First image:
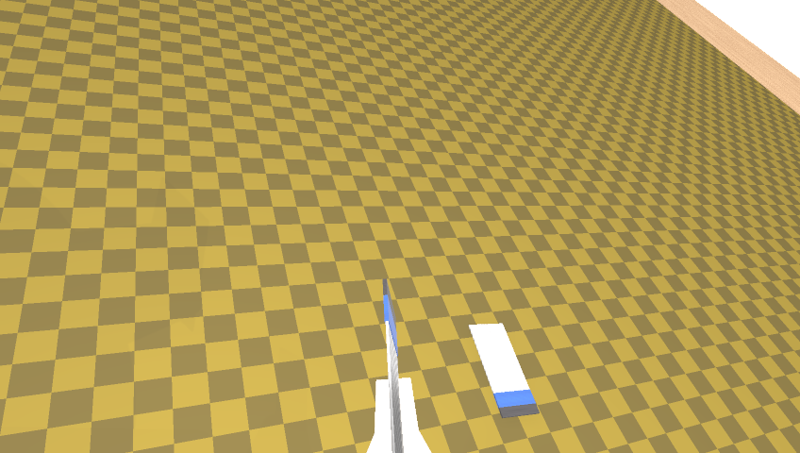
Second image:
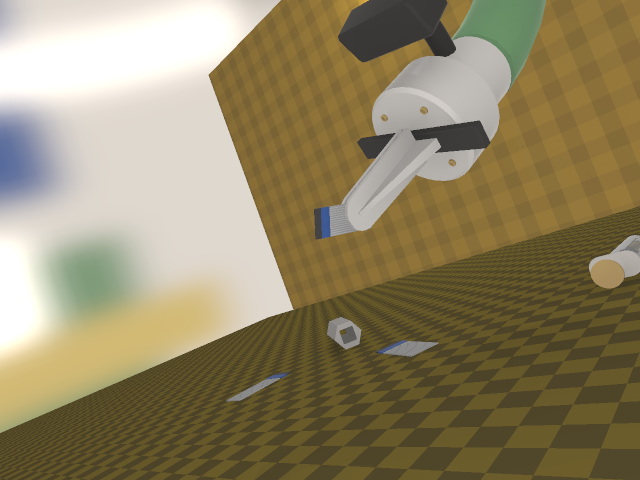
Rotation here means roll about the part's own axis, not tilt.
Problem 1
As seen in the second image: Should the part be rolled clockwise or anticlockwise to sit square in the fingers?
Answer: Anticlockwise

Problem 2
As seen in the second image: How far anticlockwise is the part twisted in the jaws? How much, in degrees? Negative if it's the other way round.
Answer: -5

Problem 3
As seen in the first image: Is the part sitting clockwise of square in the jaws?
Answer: No
